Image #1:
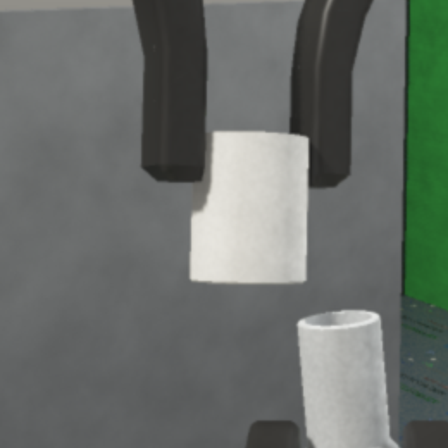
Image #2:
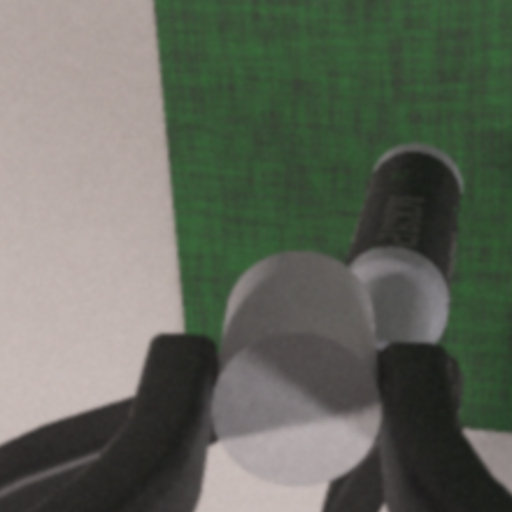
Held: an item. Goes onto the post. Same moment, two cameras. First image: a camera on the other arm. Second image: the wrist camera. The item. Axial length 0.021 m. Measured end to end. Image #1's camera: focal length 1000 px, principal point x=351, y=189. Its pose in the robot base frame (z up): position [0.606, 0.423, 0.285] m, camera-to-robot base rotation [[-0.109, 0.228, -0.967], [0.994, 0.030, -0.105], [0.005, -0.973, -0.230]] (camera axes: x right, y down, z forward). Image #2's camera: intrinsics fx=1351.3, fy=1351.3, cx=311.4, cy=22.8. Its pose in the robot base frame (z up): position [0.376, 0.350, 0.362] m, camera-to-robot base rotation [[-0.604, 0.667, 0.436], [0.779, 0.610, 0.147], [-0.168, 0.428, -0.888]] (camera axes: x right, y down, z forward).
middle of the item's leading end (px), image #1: x=248, y=281
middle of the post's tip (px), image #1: x=338, y=318
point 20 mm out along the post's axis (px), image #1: x=327, y=180
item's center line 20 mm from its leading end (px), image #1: x=251, y=146
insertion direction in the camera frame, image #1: [0.08, 0.99, 0.06]
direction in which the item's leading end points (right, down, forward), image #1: [-0.02, 1.00, -0.05]
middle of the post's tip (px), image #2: x=375, y=385
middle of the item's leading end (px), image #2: x=299, y=318
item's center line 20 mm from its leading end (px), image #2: x=296, y=403
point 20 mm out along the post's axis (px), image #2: x=355, y=480
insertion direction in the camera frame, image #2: [0.15, -0.25, 0.96]
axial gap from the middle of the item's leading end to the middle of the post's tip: 5.7 mm
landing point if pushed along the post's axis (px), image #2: x=307, y=296
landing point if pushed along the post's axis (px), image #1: x=251, y=319
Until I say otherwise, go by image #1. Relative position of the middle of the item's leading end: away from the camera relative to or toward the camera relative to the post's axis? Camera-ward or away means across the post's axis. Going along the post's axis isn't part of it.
away
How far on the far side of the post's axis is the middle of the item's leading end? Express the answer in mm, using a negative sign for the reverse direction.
5.8
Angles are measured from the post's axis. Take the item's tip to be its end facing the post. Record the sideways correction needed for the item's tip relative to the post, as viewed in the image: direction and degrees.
Right, 6.1°
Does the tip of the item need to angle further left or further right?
Further right
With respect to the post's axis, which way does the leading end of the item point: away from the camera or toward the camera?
toward
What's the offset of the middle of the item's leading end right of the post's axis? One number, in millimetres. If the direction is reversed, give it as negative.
-12.6
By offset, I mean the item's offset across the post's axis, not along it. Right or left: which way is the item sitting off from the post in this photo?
left
